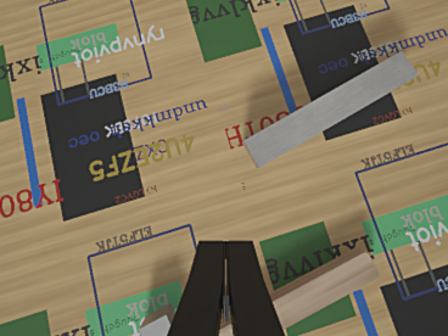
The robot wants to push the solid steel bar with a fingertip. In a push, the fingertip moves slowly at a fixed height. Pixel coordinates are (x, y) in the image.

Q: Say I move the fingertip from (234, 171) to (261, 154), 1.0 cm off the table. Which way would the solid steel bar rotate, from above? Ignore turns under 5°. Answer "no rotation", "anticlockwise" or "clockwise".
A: no rotation
